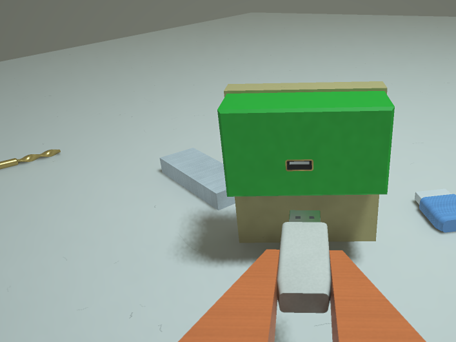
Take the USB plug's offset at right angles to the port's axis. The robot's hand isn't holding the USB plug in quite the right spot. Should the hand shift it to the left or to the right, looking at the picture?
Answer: It should shift it to the left.
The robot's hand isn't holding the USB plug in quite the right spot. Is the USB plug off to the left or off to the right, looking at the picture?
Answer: It's off to the right.
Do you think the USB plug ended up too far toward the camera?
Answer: No
